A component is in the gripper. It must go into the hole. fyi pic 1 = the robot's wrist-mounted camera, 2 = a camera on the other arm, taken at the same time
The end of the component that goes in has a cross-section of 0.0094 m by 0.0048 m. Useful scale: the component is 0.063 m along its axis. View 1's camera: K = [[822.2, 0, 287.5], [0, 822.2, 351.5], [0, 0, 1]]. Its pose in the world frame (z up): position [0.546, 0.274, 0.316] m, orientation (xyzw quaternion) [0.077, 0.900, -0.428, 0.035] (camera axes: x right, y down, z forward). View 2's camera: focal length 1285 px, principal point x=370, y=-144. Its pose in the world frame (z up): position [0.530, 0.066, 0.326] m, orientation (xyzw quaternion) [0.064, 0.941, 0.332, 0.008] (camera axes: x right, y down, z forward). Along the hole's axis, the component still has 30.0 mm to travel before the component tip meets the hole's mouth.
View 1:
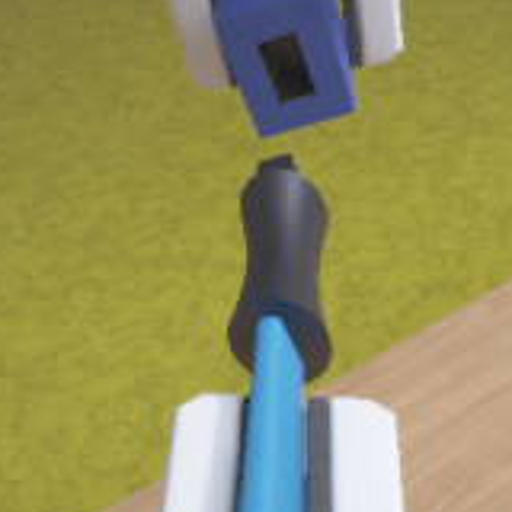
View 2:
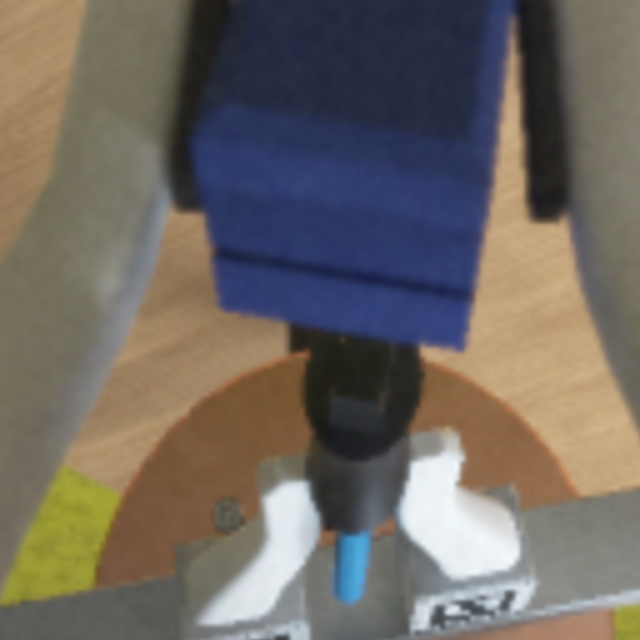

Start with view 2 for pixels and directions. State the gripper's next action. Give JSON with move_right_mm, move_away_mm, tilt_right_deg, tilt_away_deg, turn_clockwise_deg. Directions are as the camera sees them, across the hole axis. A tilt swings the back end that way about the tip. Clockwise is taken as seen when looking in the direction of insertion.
{"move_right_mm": -0.1, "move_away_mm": -0.3, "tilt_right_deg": 1, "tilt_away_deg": 0, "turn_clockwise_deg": 0}
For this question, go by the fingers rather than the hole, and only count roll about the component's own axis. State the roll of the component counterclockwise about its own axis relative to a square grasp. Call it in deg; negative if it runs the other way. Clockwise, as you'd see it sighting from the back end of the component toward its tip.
19.8
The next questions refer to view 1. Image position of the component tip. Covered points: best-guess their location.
x=285, y=183
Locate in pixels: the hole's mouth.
x=286, y=70
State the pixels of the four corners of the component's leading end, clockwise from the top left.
x=258, y=161, x=291, y=152, x=311, y=204, x=280, y=212
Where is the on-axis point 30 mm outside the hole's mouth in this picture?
x=284, y=181
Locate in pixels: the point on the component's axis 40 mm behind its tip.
x=277, y=416
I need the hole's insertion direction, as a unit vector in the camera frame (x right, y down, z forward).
[0.01, -0.74, 0.68]
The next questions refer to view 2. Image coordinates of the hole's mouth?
x=368, y=189
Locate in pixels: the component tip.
x=365, y=350
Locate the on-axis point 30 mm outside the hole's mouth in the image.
x=363, y=353
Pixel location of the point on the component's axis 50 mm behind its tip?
x=355, y=516
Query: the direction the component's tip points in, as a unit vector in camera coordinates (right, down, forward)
[0.02, -0.68, -0.73]
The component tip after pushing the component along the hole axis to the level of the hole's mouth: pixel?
x=370, y=186
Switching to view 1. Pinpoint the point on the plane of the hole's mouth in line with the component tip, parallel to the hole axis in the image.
x=288, y=71
